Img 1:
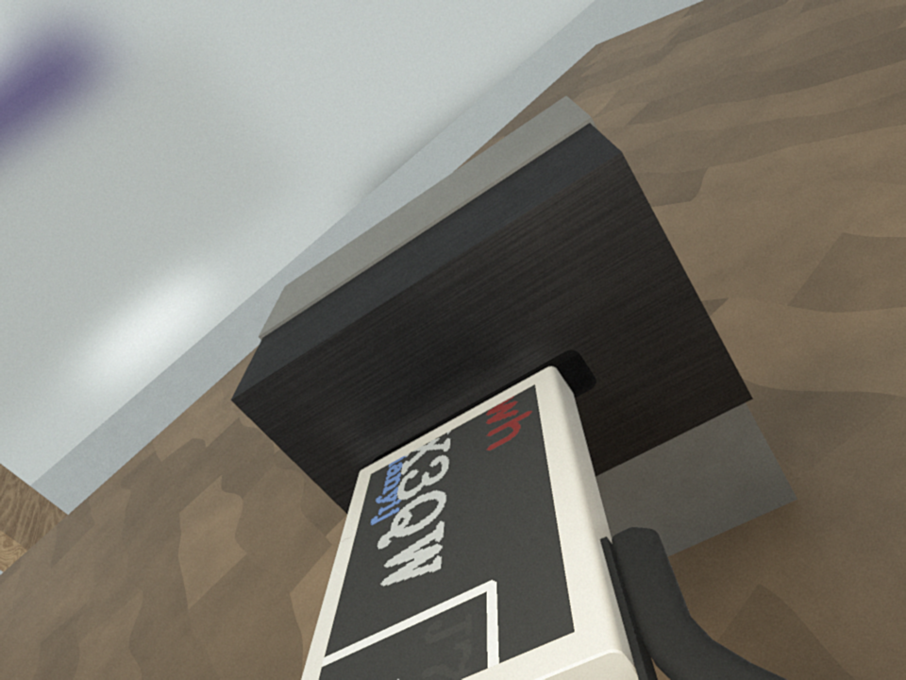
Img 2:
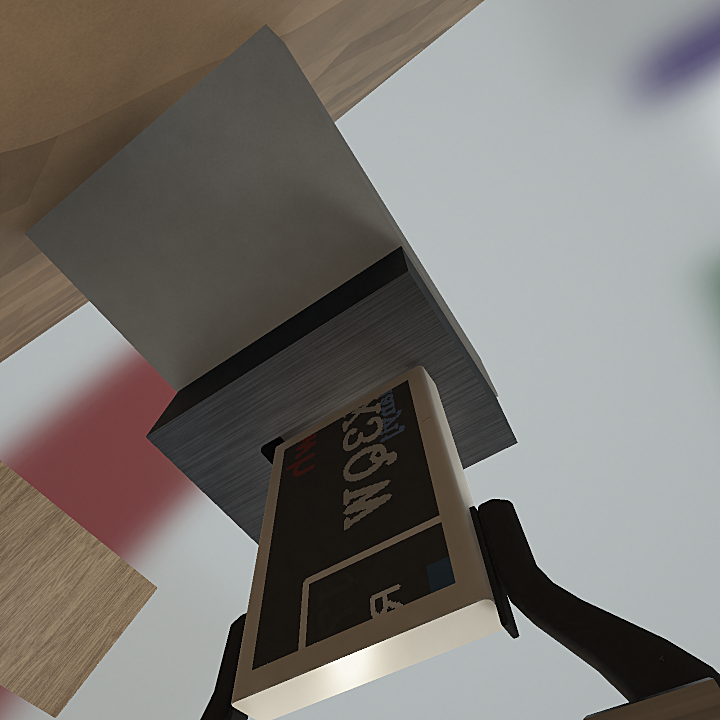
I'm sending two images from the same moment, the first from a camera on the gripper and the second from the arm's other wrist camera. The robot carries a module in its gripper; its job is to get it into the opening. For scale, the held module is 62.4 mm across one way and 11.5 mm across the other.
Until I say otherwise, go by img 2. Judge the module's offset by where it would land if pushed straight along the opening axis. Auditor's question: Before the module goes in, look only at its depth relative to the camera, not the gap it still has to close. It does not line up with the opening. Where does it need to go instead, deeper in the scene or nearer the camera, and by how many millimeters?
Deeper in the scene, 3 mm
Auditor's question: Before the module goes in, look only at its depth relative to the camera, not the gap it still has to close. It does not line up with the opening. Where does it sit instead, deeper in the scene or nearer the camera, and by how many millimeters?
Nearer the camera, 3 mm
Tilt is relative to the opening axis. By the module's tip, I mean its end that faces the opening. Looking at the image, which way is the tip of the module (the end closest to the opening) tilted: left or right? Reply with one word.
left
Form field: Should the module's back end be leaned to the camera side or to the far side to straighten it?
The back end should be leaned 4° to the camera side.
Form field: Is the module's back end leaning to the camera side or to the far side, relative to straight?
The back end leans 4° to the far side.
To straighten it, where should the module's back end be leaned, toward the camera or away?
It should be leaned toward the camera.
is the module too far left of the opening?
no
